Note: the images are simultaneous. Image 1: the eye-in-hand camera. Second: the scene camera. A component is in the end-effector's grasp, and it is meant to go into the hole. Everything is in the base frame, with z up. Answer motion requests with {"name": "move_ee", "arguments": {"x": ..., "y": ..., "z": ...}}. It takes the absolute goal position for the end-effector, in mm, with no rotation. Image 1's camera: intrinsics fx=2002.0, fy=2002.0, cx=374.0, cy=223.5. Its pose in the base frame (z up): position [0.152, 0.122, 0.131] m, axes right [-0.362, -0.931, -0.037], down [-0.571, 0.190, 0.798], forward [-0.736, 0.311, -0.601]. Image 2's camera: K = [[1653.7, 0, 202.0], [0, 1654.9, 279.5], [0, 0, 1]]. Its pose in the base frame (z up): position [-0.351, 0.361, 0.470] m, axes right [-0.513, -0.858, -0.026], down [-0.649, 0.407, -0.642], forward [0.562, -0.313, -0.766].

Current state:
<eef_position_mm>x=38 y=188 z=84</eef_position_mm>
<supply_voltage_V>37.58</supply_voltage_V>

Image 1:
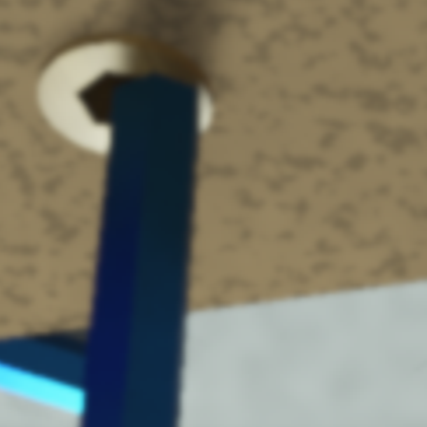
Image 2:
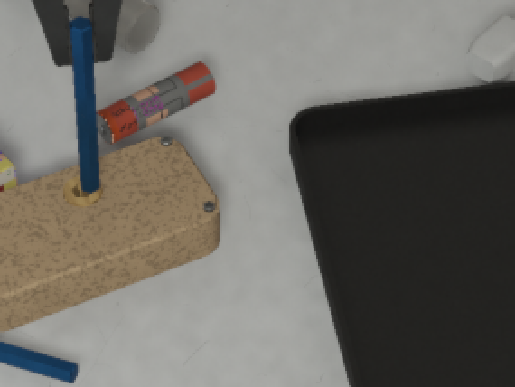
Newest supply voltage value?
37.58 V
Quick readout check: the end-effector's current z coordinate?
84
